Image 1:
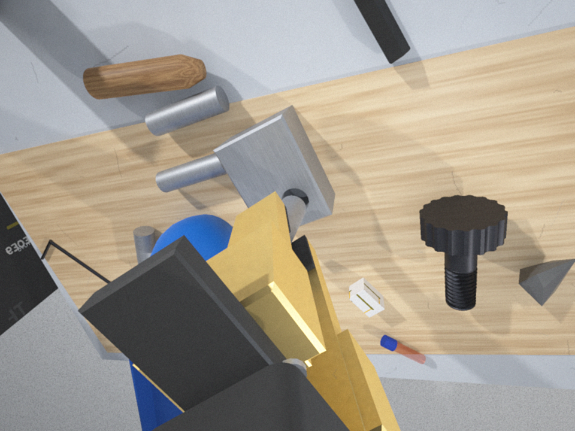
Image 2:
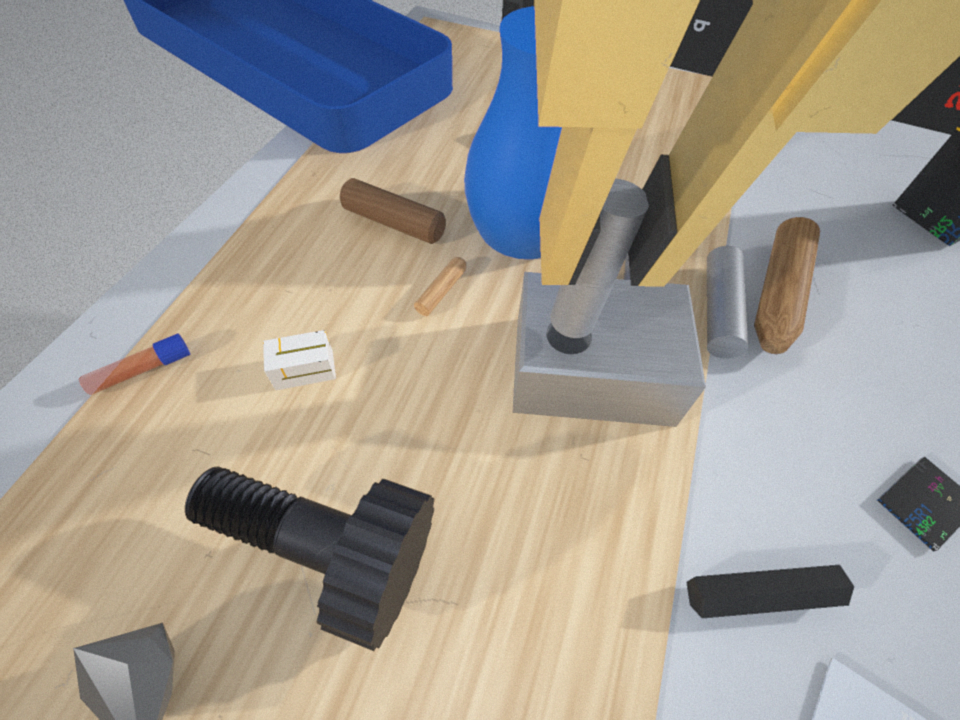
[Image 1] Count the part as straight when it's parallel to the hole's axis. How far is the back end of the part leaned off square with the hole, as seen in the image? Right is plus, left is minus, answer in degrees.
-4°
